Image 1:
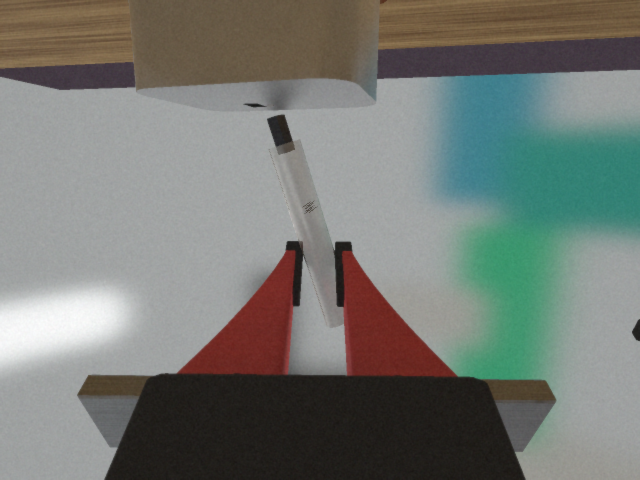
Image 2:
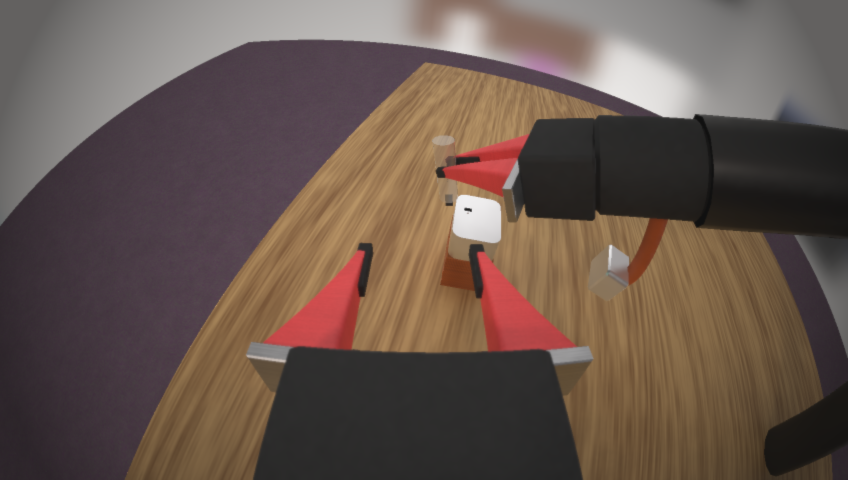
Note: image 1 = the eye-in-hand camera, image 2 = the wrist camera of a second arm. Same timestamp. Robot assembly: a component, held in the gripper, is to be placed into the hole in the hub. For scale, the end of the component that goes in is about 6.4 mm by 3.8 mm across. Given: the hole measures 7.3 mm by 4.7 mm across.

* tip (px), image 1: (275, 116)
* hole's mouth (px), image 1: (254, 105)
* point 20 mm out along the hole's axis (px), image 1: (256, 172)
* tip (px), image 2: (449, 204)
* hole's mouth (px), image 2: (468, 209)
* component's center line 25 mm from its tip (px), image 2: (447, 187)
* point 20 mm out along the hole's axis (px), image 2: (472, 192)
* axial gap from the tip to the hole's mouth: 1 mm
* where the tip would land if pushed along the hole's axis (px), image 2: (449, 205)
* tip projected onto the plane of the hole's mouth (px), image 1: (275, 112)
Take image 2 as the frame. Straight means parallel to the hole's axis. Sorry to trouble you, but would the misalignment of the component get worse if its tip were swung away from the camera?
Yes
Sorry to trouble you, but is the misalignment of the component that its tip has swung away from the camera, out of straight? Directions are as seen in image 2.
Yes
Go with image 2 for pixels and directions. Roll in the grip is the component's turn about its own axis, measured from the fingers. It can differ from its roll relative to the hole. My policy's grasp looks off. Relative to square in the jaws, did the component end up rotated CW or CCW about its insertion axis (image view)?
CCW
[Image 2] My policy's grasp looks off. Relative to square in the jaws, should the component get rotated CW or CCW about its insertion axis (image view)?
CW
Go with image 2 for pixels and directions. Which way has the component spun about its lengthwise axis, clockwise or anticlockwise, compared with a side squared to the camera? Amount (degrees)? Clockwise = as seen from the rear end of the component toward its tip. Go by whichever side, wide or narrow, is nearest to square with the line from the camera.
Hard to tell from this view: probably between 37° clockwise and 14° anticlockwise. A closer look or another angle would help.
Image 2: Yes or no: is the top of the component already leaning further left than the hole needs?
yes
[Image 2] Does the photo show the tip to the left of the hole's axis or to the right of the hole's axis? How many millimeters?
18 mm left
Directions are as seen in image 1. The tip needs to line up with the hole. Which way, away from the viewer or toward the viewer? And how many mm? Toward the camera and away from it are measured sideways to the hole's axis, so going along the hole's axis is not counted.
16 mm toward
